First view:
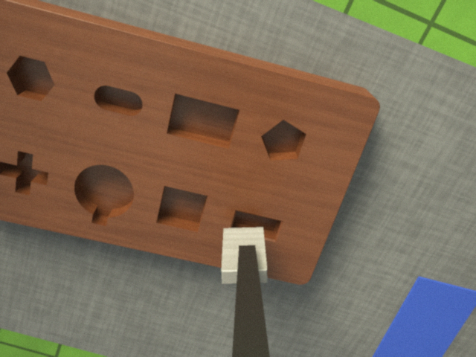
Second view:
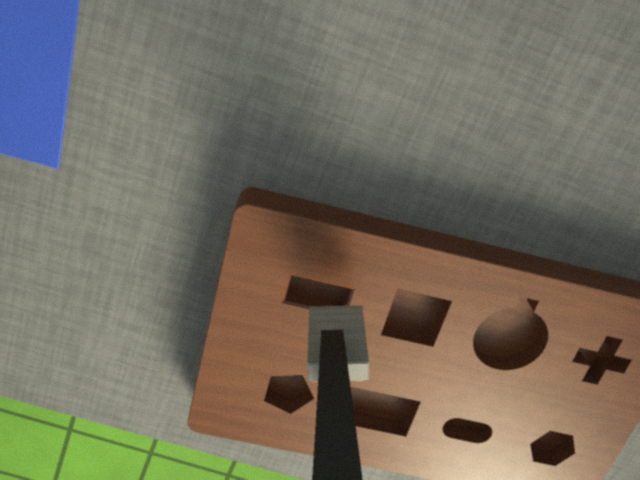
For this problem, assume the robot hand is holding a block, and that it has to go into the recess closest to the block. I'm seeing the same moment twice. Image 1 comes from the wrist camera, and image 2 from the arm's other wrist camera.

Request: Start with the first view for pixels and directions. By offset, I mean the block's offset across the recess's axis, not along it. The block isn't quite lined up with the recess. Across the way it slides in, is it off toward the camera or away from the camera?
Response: toward
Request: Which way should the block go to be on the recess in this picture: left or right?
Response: right
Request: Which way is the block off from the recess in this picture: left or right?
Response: left
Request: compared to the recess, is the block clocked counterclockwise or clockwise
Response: counterclockwise
